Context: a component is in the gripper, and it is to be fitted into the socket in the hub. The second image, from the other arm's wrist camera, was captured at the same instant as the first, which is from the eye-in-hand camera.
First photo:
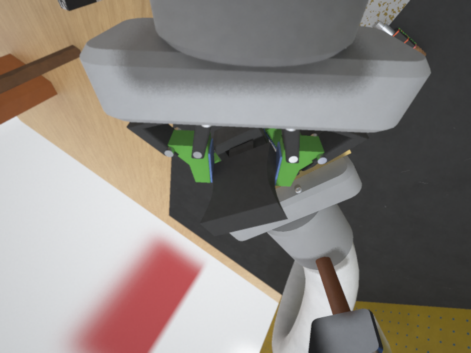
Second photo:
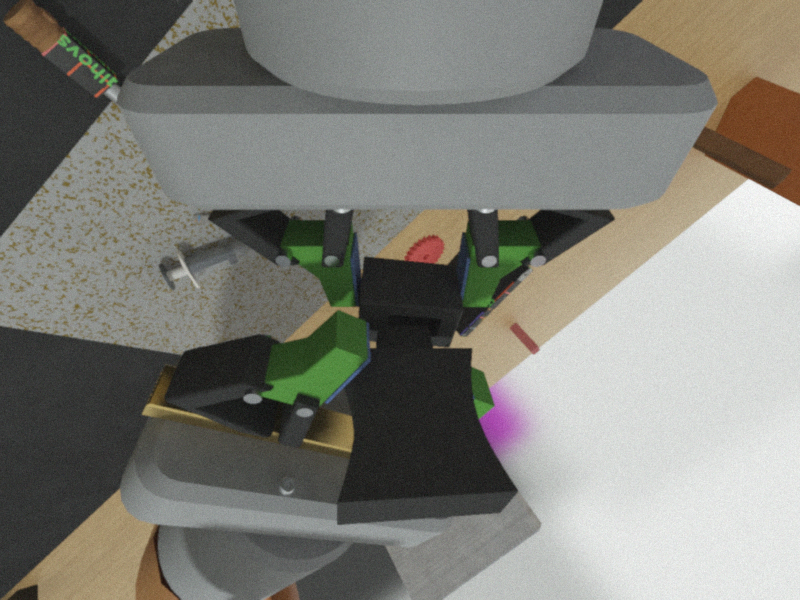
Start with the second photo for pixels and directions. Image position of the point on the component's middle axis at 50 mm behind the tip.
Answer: [422, 484]
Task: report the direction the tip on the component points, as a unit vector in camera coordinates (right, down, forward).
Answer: [-0.10, -0.67, 0.74]
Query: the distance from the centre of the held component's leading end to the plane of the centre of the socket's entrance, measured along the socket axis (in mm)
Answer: 3 mm
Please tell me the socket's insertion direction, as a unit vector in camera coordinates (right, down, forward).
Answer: [0.00, -0.71, 0.70]
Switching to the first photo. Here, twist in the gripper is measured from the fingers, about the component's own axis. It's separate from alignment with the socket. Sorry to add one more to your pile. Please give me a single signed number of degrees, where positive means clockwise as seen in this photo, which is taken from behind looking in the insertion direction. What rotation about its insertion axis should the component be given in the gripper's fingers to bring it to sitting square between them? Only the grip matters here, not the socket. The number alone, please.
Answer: 29.7
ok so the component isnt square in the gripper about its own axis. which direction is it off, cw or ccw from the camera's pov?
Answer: ccw
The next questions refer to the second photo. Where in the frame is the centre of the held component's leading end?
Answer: [401, 334]
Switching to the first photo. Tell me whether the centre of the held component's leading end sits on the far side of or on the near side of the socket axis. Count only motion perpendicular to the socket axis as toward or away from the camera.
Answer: near side
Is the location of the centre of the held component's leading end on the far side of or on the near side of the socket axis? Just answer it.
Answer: near side
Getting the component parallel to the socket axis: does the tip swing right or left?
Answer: left
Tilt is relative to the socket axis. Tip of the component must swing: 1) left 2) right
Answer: 1
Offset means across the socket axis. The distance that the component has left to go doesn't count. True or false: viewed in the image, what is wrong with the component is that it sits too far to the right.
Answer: True
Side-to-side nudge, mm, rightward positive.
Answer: -3 mm
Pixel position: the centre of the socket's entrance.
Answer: [239, 151]
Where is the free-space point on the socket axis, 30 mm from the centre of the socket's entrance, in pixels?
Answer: [240, 180]
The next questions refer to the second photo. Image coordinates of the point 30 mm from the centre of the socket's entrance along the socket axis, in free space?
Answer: [416, 404]
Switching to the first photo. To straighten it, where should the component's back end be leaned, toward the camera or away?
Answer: It should be leaned toward the camera.
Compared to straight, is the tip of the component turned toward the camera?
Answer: Yes
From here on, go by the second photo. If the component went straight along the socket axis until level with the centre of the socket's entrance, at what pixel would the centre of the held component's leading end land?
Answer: [401, 328]
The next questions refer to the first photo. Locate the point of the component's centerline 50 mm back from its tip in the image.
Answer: [242, 212]
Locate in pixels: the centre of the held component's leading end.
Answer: [244, 149]
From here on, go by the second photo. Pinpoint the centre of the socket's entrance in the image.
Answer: [413, 326]
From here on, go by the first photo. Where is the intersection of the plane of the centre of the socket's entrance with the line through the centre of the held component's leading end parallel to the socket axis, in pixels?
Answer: [244, 147]
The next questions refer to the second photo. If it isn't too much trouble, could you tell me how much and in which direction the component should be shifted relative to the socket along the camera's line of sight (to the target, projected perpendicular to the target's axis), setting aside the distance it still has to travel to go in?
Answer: 1 mm toward the camera
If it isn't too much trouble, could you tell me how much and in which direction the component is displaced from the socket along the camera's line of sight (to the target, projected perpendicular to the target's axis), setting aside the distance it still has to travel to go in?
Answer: 1 mm away from the camera
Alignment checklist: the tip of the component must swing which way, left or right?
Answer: right
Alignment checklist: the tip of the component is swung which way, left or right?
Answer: left
